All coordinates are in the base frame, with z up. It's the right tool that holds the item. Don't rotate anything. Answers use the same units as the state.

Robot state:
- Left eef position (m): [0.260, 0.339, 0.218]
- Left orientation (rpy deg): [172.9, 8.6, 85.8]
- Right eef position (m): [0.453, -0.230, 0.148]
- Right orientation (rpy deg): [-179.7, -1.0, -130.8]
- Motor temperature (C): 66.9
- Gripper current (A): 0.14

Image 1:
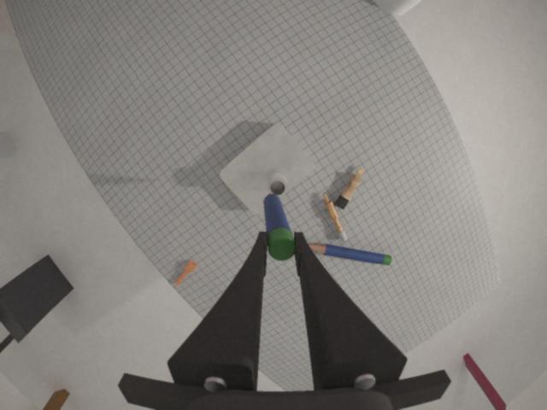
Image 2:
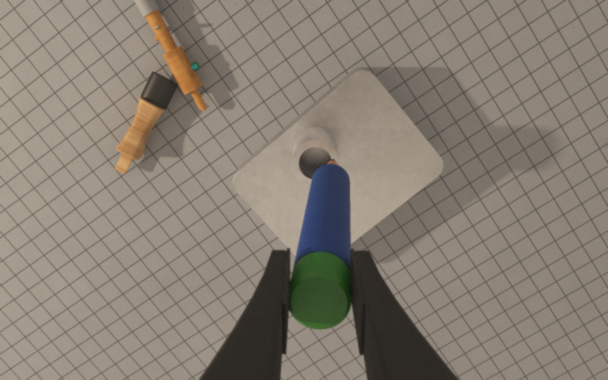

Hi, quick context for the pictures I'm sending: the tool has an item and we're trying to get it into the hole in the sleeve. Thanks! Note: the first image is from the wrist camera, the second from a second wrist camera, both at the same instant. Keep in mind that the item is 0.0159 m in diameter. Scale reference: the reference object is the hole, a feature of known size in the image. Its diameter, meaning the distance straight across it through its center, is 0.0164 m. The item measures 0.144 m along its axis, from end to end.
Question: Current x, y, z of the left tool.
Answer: [0.260, 0.339, 0.218]
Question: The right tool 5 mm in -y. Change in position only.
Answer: [0.000, -0.005, 0.000]
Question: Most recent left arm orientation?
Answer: [172.9, 8.6, 85.8]
